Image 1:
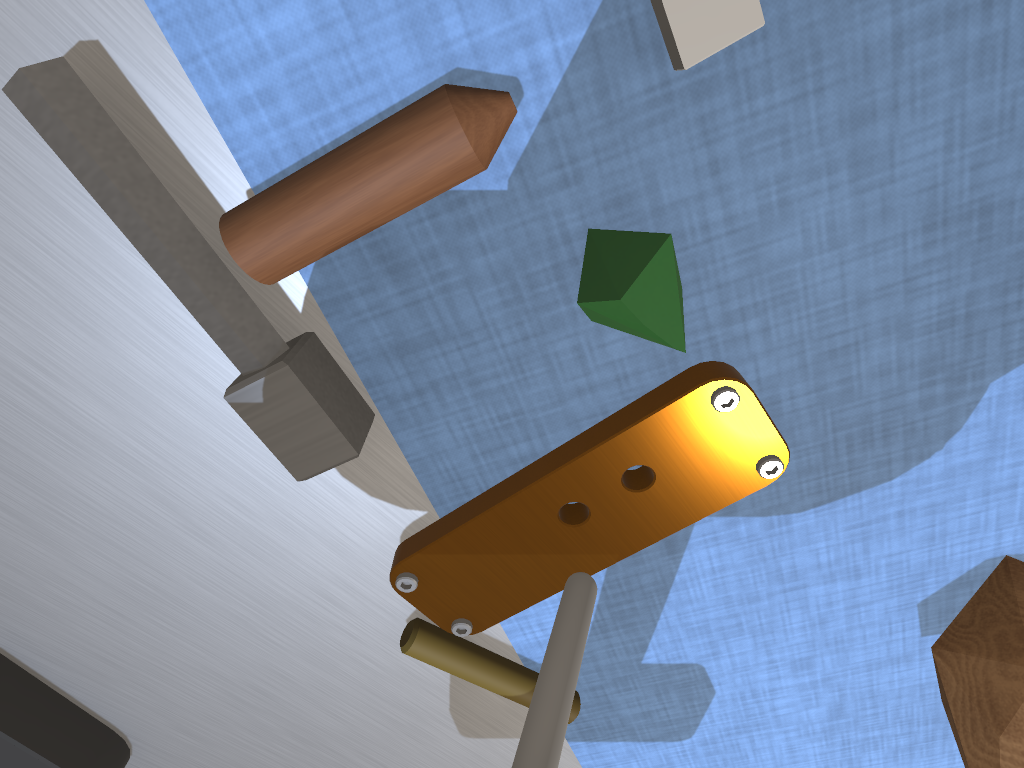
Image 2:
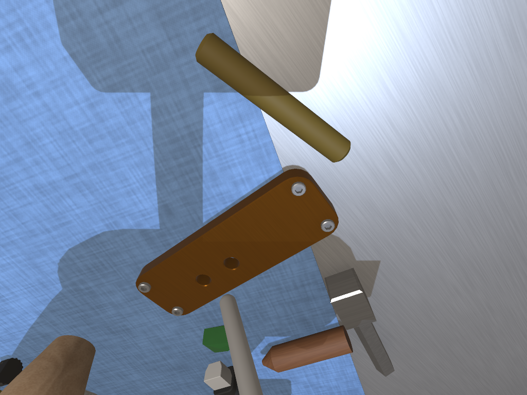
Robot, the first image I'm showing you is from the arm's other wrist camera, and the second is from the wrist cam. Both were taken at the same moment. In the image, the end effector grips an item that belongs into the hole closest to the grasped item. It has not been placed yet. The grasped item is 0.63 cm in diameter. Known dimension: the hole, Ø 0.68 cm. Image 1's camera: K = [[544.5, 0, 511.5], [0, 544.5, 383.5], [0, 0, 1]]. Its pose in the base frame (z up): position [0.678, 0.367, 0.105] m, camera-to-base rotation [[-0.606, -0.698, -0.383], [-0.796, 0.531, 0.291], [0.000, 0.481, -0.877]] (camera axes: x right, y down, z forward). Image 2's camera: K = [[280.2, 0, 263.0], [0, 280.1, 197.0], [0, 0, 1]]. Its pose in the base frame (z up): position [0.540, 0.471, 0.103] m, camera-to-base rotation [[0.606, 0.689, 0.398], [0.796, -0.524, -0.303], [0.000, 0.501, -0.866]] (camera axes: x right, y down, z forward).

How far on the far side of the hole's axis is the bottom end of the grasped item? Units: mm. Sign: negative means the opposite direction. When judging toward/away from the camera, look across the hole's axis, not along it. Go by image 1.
0

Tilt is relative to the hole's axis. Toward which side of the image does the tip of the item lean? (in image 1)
Right

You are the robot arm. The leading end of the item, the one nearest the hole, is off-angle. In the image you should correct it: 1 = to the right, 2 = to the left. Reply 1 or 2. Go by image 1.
2

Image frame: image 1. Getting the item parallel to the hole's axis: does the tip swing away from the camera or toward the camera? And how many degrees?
toward, 3.3°

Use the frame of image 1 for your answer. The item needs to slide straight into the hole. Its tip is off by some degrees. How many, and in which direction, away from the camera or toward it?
3.3 degrees, away from the camera.
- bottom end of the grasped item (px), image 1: x=584, y=577
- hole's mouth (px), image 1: x=574, y=514
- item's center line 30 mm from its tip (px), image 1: x=545, y=725
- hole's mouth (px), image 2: x=231, y=263
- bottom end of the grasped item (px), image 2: x=226, y=296
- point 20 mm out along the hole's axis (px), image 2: x=226, y=301
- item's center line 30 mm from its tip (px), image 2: x=246, y=374
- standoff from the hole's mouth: 18 mm
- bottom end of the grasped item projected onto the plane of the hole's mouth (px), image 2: x=231, y=263
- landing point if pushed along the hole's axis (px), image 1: x=574, y=514

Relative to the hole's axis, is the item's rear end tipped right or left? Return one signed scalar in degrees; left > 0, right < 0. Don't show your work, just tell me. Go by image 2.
-17.6

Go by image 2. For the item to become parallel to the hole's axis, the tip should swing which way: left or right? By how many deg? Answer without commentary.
right, 17.6°

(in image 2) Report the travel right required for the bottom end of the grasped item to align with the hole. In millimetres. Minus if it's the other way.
0
